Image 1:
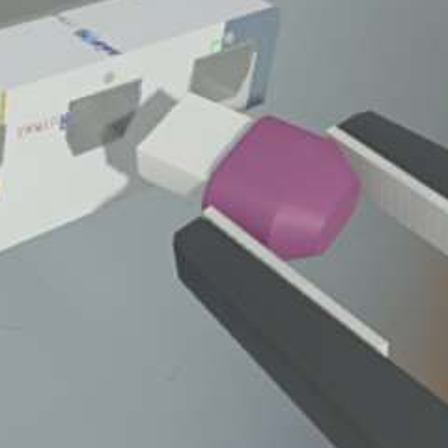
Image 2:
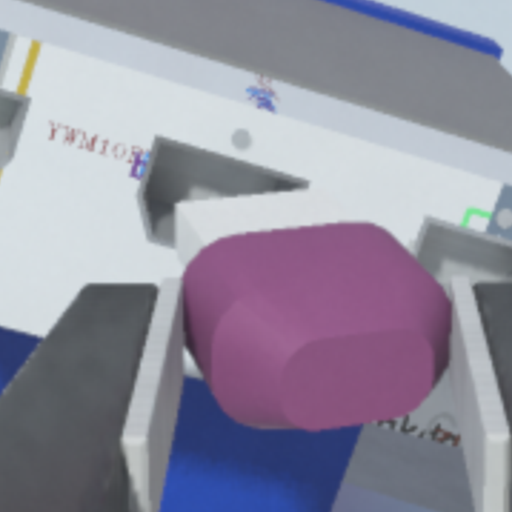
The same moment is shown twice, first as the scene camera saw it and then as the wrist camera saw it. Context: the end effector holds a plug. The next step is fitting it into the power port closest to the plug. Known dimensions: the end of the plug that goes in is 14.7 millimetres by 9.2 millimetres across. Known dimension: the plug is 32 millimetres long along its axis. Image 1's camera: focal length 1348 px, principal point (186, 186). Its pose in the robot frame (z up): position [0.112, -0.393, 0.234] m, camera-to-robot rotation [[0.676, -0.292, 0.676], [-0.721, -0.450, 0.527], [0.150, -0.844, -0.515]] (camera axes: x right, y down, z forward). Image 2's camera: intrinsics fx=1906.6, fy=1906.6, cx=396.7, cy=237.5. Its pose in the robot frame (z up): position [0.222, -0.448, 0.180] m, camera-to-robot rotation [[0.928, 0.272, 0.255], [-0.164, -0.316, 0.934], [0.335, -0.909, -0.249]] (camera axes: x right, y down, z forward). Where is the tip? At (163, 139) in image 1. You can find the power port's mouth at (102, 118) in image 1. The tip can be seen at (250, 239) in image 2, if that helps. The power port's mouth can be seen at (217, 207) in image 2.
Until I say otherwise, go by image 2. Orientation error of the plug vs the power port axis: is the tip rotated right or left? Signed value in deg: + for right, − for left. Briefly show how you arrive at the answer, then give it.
Tip at (250, 239)
30 mm back along its center line: (352, 371)
If it were straight, that would be at (284, 355)
The difference has a component of 61.5 px right
At about 12.22 px/mm, that's 61.5 / 12.22 = 5.0 mm
Its rear end leans asin(5.0 / 30) = 10° that way, so its tip points left
=> -10
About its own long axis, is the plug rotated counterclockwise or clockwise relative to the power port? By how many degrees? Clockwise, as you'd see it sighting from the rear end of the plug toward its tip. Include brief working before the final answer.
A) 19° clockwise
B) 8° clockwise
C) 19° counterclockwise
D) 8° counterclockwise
Across its tip, its midline runs from (175, 247) to (323, 231)
Matched to the power port, that would run from (179, 223) to (319, 254)
So it's rolled about 19° counterclockwise
=> C
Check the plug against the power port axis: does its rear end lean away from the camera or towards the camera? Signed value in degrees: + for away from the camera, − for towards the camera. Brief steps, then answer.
Tip at (250, 239)
30 mm back along its center line: (352, 371)
If it were straight, that would be at (284, 355)
The difference has a component of 35.7 px away from the camera
At about 11.22 px/mm, that's 35.7 / 11.22 = 3.2 mm
Its rear end leans asin(3.2 / 30) = 6° that way, so its tip points towards the camera
=> 6
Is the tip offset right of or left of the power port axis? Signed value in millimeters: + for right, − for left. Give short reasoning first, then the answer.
Tip at (250, 239), power port at (217, 207)
Gap along the axis ≈ 11.5 mm
Pushed straight in, it lands at (240, 203)
Its miss has a component of 23.5 px right
Scale that way ≈ 9.87 px/mm
Offset = 23.5 / 9.87 = 2.4 mm
=> 2.4
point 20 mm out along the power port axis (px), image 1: (191, 173)
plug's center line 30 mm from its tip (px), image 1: (329, 213)
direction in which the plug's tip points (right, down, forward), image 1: [-0.84, -0.38, 0.38]
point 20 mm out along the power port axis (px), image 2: (233, 273)
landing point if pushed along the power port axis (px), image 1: (112, 109)
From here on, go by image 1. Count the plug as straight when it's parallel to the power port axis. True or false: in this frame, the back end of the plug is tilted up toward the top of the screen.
True
